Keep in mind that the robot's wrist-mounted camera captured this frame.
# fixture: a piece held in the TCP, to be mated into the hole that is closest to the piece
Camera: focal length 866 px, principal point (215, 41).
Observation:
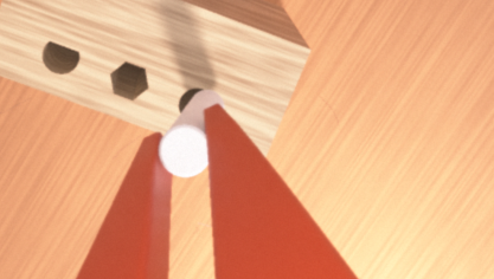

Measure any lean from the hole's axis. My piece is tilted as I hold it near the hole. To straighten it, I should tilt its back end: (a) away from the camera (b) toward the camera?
a
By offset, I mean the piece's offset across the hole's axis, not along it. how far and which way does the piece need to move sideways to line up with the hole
2.9 mm left
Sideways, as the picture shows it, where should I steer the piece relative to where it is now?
Further left
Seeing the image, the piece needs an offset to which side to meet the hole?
The left
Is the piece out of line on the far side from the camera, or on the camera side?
On the camera side, 0.8 mm.
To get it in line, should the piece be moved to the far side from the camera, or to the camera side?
To the far side from the camera, 0.8 mm.
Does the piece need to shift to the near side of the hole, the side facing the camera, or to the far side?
far
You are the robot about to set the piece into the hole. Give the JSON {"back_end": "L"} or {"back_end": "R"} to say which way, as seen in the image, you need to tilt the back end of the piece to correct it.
{"back_end": "R"}
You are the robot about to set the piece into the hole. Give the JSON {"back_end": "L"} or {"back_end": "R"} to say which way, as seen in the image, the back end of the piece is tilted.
{"back_end": "L"}
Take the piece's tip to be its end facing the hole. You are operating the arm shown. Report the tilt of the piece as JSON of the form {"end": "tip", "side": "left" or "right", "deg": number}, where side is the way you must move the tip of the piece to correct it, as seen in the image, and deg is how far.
{"end": "tip", "side": "left", "deg": 3}
